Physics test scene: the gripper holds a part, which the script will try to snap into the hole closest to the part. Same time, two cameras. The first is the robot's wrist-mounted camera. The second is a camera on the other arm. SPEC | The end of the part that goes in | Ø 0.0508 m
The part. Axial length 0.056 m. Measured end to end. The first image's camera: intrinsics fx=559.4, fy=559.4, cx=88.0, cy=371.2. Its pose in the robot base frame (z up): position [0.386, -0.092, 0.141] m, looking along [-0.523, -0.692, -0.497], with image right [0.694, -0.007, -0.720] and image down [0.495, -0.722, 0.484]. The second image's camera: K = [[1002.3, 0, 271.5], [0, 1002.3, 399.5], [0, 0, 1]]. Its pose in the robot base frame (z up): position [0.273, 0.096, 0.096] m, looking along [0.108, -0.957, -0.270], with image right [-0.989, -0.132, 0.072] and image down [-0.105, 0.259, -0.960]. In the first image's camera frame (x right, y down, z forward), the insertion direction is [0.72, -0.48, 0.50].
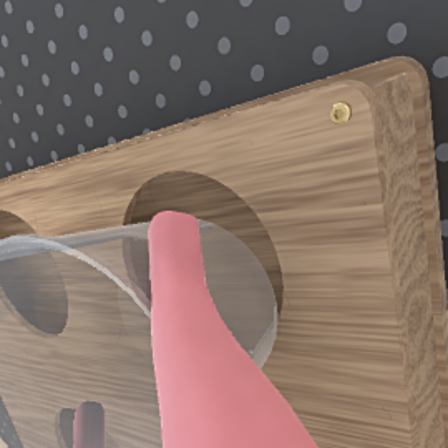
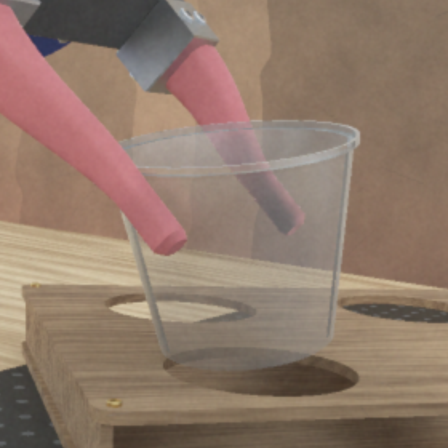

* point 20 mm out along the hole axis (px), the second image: (266, 301)
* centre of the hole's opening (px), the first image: (193, 271)
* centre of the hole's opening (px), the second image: (261, 369)

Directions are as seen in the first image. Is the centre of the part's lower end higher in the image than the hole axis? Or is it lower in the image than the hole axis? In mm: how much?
lower, 8.1 mm

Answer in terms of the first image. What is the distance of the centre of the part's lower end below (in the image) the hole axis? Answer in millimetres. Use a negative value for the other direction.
8.1

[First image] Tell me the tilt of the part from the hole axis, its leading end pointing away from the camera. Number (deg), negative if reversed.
12
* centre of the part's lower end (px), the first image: (189, 308)
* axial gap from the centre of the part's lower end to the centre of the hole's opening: 7.7 mm

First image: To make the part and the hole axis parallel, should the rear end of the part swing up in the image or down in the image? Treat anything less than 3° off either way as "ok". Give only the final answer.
ok
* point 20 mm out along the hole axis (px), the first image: (146, 301)
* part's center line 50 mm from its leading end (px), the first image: (76, 385)
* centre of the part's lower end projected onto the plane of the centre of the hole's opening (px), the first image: (206, 297)
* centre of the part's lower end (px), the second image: (247, 337)
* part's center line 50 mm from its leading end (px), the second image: (232, 165)
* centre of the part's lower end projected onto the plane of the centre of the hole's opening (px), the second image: (245, 363)

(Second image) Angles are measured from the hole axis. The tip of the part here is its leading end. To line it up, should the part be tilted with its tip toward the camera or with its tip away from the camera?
Tilt it 8° with its tip toward the camera.
